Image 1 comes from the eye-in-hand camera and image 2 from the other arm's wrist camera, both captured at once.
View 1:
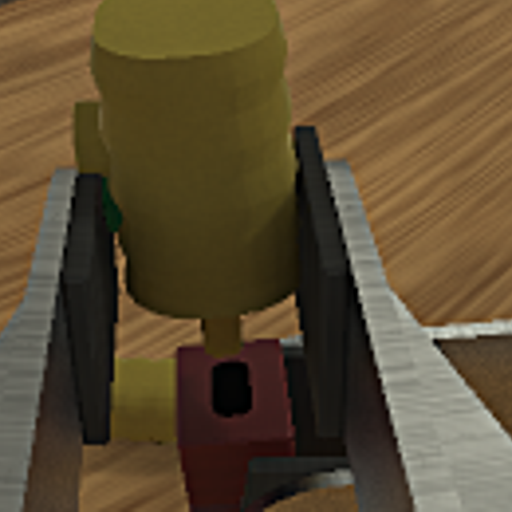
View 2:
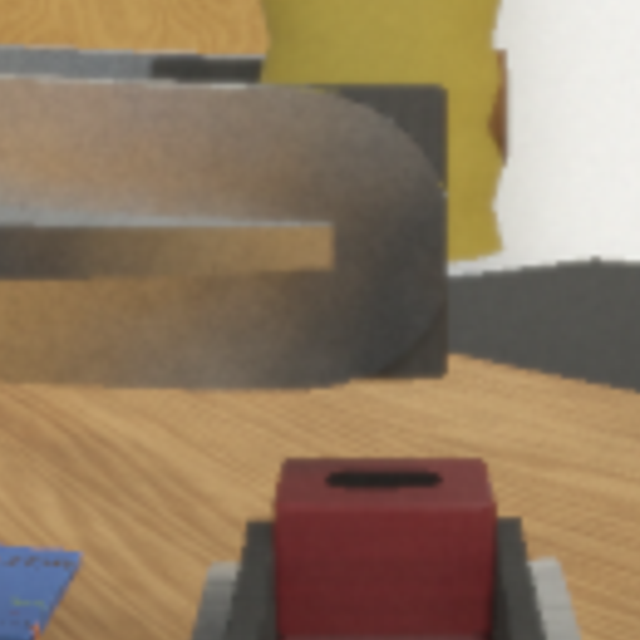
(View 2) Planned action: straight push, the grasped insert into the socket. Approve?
Yes. It's lined up and straight, so slide it straight in.
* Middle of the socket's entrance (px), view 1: [231, 388]
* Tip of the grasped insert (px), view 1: [222, 331]
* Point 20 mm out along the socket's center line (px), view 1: [214, 258]
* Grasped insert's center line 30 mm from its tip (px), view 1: [194, 104]
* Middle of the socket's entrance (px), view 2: [383, 479]
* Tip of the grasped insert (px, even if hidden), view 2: [383, 372]
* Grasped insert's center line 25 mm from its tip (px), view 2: [381, 63]
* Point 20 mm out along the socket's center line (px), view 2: [382, 242]
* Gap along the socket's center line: 9.3 mm
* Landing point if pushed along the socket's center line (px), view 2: [383, 479]
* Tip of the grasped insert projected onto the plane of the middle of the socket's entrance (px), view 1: [230, 388]

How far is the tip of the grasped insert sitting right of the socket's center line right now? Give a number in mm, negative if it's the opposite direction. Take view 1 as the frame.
0.0
